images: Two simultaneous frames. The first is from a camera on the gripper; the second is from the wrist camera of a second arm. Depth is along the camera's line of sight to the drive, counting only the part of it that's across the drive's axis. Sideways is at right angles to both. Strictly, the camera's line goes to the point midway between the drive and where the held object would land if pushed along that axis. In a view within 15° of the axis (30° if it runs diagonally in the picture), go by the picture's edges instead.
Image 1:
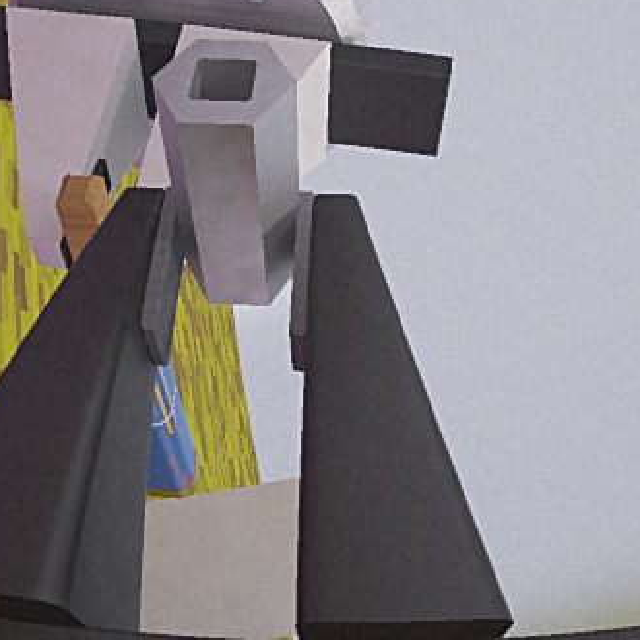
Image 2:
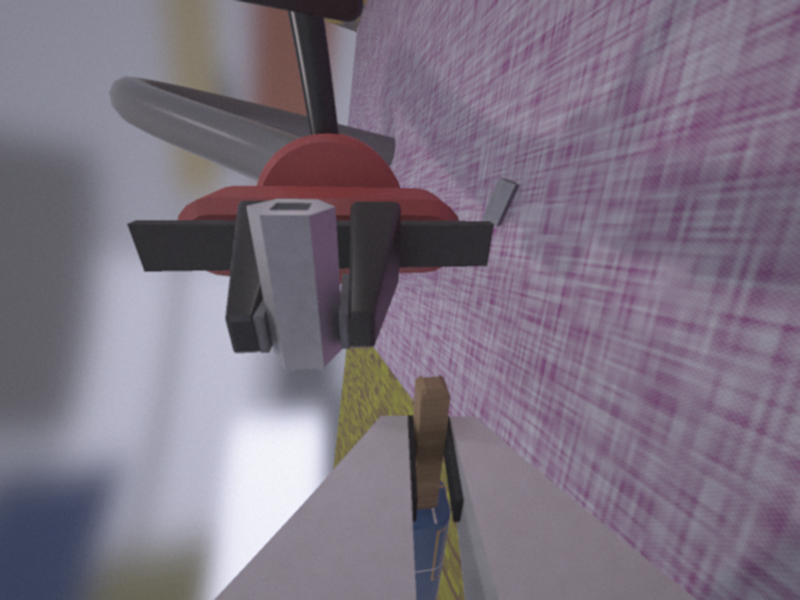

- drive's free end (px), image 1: [77, 185]
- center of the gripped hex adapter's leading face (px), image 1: [243, 264]
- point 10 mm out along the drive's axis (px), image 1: [65, 136]
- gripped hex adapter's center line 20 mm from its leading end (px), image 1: [231, 161]
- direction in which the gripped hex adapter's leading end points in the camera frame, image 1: [-0.10, 0.70, 0.71]
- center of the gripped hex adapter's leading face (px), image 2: [309, 350]
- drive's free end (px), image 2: [432, 382]
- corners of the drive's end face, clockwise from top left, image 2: [418, 375], [442, 373], [448, 390], [422, 392]
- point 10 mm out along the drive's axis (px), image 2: [436, 342]
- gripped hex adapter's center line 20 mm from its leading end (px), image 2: [299, 270]
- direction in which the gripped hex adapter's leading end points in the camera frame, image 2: [-0.03, 0.88, 0.47]
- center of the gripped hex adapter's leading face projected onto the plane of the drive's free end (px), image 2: [309, 351]
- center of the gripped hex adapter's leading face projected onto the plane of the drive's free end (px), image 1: [243, 265]

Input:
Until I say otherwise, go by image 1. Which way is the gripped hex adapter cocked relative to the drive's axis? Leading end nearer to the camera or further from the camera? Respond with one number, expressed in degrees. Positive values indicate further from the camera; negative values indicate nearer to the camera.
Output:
+0.1

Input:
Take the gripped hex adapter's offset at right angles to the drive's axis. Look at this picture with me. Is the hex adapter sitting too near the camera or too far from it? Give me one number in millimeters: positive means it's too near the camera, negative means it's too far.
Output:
+21 mm

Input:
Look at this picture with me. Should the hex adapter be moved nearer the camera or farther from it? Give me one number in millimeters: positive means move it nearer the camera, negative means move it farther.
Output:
-21 mm

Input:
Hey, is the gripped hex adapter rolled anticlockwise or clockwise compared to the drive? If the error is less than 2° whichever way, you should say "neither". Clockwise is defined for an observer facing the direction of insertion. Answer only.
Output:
neither

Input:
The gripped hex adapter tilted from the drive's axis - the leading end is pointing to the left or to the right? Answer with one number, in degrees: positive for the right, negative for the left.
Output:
+1.0

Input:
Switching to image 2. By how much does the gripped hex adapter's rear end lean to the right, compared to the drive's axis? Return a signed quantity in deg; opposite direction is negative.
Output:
+1.0
